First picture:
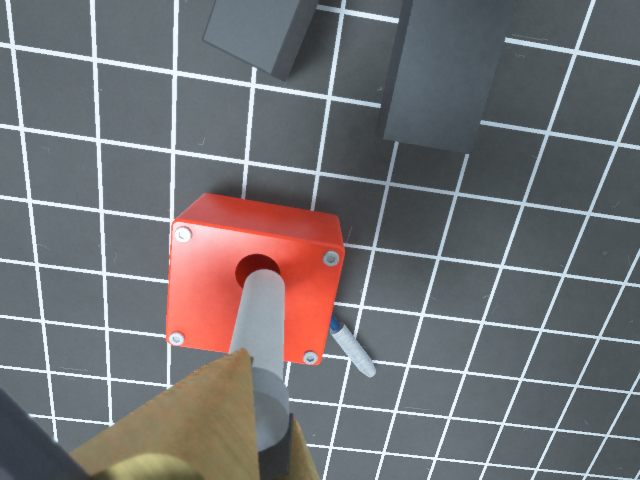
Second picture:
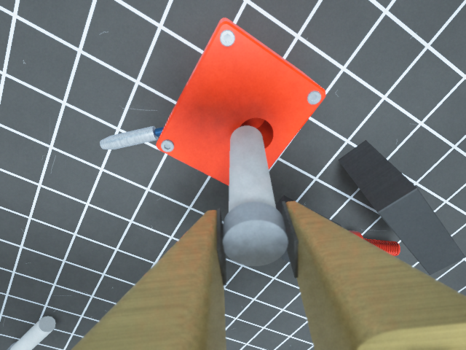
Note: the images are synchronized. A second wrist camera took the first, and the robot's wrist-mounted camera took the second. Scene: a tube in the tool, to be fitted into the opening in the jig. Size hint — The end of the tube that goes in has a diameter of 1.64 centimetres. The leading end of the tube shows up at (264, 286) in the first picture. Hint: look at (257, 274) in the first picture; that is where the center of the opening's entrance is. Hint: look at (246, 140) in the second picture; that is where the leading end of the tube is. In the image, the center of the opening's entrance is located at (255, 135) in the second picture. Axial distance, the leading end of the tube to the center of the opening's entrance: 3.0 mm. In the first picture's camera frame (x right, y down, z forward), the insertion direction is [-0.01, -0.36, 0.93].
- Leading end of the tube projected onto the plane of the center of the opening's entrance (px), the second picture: (245, 137)
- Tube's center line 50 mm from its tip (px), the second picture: (251, 201)
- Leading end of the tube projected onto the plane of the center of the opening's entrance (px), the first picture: (265, 283)
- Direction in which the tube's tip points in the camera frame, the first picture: [-0.07, -0.37, 0.93]
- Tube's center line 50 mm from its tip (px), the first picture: (254, 366)
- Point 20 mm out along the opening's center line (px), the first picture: (250, 298)
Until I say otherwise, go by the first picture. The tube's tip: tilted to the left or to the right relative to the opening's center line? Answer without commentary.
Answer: Left
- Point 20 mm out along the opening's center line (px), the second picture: (259, 152)
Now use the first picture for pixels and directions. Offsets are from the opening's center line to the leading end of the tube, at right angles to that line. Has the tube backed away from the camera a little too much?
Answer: Yes
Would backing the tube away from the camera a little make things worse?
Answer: Yes
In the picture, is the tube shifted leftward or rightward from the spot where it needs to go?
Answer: It's shifted rightward.
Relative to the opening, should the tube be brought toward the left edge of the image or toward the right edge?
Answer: It should be brought toward the left edge.
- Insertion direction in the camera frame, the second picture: [-0.03, -0.51, 0.86]
